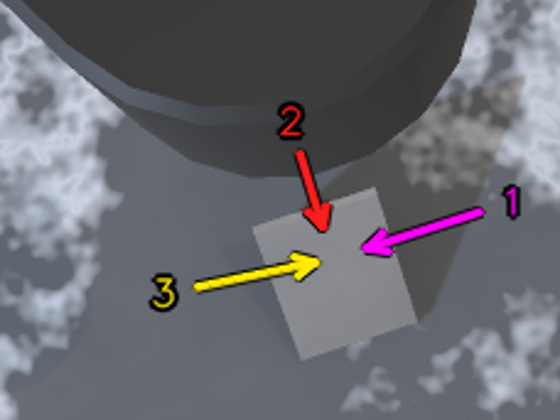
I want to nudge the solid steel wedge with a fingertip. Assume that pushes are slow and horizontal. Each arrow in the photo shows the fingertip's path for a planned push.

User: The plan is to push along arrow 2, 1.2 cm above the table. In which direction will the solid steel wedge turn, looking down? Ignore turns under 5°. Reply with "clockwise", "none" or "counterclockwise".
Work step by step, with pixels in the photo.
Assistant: The push goes from [300, 153] to [322, 227].
In the photo, it goes mostly down.
The center of mass is at [333, 260].
The push's line passes through the center of mass.
Pushing down, through the center of mass, slides it with almost no turn.
Answer: none
